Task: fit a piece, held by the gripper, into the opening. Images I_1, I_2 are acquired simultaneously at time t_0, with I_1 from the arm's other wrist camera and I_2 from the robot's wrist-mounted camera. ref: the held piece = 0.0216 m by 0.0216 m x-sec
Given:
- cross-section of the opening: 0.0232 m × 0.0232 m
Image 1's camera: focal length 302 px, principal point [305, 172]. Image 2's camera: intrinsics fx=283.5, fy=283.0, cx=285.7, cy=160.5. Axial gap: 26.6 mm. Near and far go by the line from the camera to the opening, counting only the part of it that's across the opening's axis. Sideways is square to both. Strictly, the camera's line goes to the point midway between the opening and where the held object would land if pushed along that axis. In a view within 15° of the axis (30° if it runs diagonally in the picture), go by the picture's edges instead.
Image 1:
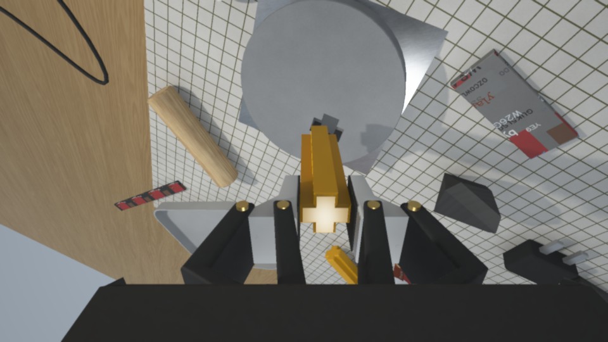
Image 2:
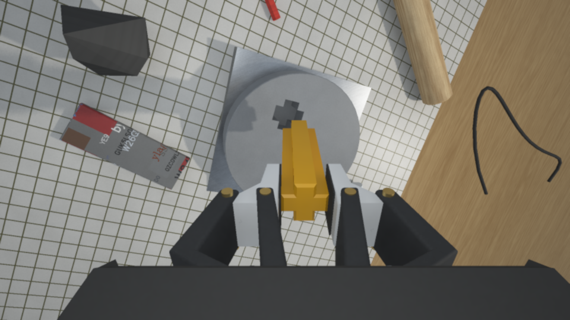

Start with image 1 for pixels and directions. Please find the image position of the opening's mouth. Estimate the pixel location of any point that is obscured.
[326, 129]
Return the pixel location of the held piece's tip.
[318, 140]
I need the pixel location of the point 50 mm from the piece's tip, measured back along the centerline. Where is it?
[322, 181]
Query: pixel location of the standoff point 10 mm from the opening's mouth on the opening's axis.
[323, 136]
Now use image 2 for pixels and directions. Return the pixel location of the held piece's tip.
[298, 134]
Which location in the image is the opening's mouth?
[288, 115]
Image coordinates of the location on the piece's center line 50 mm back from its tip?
[301, 173]
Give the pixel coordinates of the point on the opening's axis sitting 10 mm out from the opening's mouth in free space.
[292, 119]
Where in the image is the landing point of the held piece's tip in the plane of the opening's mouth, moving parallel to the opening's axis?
[287, 123]
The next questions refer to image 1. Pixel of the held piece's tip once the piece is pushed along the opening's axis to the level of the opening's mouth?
[327, 122]
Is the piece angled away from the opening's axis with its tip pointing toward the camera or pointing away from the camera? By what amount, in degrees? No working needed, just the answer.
away, 12°
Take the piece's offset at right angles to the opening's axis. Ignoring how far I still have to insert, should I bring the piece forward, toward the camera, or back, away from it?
I should bring it back.
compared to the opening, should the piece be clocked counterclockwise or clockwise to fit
clockwise
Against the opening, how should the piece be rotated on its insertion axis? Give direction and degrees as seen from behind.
Clockwise 18°
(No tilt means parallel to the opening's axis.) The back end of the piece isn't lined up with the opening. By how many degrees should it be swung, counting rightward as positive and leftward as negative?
-12°
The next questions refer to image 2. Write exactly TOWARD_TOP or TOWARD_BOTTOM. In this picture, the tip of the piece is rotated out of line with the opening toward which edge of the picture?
TOWARD_TOP
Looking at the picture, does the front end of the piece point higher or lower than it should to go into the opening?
higher
